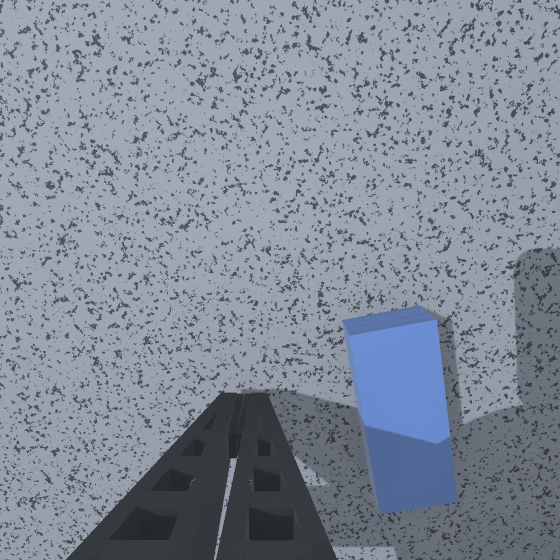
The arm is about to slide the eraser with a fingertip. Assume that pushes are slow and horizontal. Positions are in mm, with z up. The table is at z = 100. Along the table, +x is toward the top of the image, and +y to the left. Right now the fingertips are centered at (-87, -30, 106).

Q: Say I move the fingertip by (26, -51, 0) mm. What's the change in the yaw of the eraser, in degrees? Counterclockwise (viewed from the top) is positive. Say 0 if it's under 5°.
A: -49

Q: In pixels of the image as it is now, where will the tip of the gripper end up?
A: (452, 309)

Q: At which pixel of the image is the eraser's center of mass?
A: (399, 410)

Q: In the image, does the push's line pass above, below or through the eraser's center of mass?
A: Above it

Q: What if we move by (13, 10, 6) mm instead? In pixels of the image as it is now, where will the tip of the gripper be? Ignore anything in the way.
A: (198, 366)
